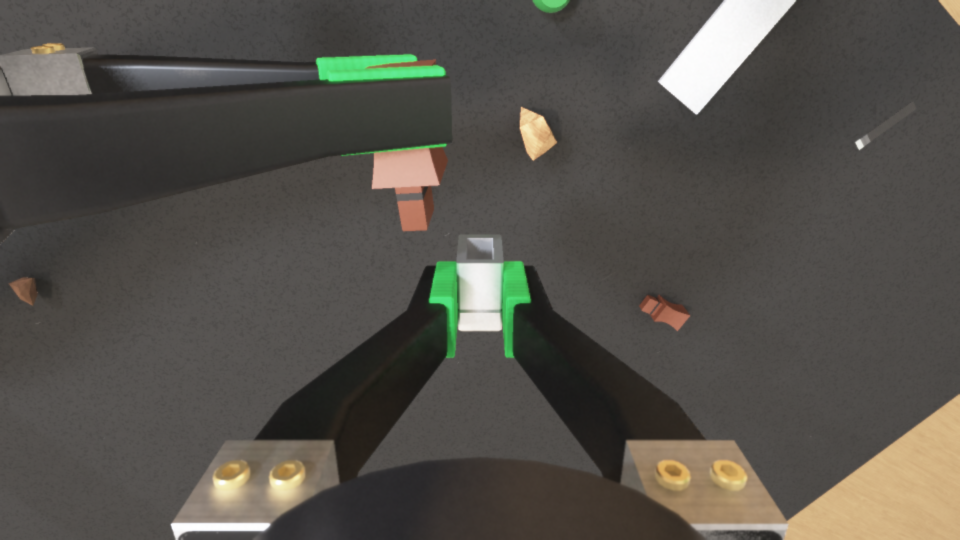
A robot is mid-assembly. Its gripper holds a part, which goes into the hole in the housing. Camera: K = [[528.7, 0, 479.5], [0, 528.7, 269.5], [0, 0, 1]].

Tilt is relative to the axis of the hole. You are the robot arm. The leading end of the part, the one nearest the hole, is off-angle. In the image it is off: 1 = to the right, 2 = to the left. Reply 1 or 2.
1
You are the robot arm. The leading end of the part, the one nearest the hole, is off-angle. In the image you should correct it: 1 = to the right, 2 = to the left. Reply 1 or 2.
2
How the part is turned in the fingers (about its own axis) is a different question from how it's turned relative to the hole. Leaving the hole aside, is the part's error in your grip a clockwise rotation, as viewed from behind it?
Yes
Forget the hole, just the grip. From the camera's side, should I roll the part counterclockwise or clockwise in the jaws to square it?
counterclockwise
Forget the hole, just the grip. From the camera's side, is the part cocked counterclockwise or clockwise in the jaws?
clockwise
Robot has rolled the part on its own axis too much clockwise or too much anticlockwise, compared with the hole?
clockwise
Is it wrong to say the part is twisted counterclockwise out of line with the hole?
Yes
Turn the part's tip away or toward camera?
toward
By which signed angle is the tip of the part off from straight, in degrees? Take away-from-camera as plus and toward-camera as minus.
+3°
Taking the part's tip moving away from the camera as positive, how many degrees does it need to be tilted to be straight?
-3°
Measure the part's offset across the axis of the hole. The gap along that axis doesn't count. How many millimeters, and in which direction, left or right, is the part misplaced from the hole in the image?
17.8 mm, left
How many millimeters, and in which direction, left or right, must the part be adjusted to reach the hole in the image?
17.8 mm, right
